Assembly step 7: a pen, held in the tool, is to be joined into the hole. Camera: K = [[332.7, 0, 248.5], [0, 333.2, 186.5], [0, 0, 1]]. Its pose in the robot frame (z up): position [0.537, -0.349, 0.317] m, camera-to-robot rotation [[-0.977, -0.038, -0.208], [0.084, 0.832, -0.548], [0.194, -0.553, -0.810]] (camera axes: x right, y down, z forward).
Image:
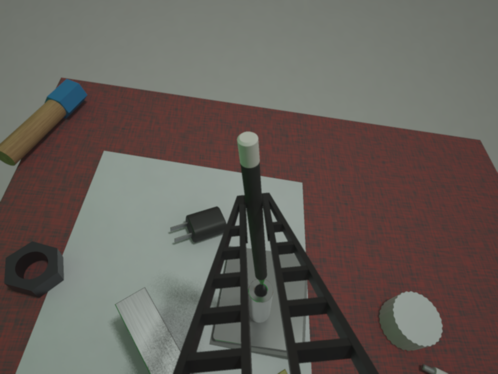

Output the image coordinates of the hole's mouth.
(260, 290)
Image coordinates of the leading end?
(262, 285)
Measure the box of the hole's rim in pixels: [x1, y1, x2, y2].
[254, 283, 267, 296]
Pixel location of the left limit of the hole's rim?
(254, 289)
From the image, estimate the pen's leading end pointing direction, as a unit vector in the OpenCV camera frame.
[0.07, 0.63, 0.77]
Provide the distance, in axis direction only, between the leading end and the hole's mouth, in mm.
10.3
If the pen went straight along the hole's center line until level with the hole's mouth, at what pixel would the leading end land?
(261, 290)
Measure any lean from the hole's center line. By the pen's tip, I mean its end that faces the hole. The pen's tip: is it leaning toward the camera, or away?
toward
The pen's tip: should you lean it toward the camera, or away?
away
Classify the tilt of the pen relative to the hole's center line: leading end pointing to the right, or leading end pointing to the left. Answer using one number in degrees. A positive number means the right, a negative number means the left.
4.0
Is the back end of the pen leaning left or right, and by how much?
Left, 4.0°
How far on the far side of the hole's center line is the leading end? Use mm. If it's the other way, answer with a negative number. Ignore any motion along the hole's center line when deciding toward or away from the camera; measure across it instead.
0.2
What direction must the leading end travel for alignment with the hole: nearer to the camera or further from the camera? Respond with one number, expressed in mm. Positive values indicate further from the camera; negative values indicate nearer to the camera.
-0.2
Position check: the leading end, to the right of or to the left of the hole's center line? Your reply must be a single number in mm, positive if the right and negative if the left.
0.7
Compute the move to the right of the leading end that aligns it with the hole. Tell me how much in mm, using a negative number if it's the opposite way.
-0.7
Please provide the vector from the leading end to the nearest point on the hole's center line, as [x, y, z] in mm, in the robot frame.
[0.7, 0.0, -0.1]
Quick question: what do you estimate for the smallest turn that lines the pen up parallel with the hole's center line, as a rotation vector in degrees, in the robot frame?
[-4, -3, 1]
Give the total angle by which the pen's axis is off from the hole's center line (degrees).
5.0
